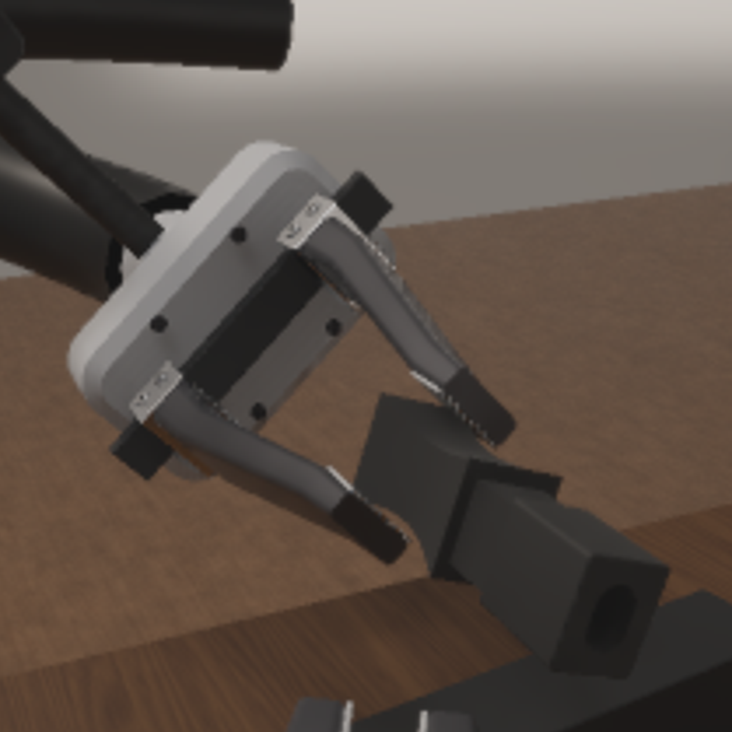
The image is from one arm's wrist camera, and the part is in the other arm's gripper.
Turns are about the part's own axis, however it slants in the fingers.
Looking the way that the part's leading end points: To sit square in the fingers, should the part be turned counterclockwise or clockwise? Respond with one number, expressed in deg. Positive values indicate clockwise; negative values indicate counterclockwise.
-28
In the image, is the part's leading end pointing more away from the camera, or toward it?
toward
